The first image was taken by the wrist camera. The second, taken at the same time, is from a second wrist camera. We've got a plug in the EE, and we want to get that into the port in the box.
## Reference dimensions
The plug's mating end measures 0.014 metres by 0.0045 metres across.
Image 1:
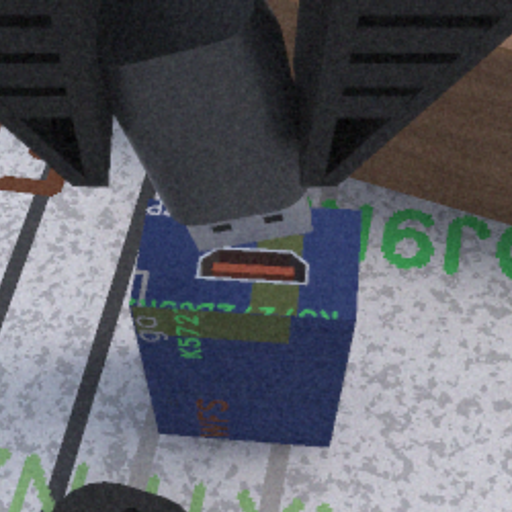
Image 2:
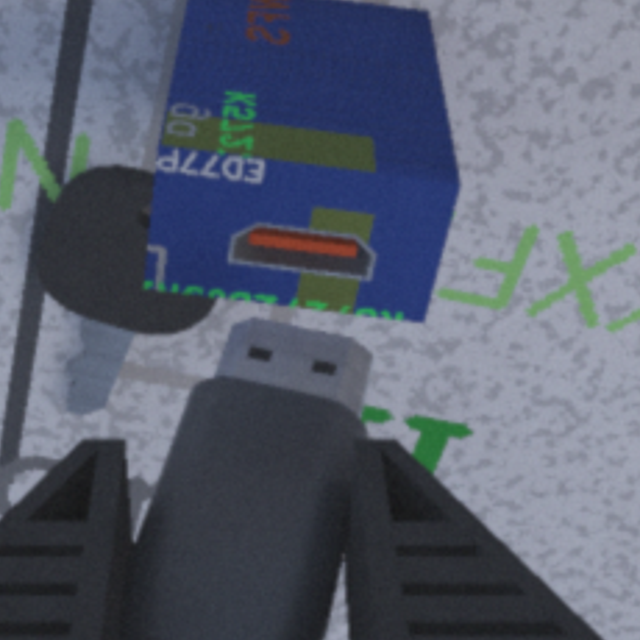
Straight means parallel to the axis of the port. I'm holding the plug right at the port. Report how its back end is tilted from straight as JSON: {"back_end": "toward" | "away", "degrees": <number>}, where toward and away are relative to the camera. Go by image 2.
{"back_end": "away", "degrees": 9}
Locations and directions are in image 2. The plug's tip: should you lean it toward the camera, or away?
away
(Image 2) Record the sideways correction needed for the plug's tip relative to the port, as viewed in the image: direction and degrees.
Left, 13°
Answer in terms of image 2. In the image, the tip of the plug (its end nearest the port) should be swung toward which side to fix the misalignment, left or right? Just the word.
left
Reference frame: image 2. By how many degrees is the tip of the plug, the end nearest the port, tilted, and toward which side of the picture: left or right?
13° to the right
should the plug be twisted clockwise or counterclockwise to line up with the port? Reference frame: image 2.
clockwise
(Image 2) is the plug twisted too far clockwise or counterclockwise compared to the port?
counterclockwise
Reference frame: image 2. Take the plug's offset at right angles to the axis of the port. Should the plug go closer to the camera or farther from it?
Closer
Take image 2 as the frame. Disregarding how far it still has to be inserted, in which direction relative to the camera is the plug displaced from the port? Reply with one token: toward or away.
away
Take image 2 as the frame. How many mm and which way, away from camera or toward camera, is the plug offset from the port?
2.7 mm away from the camera.
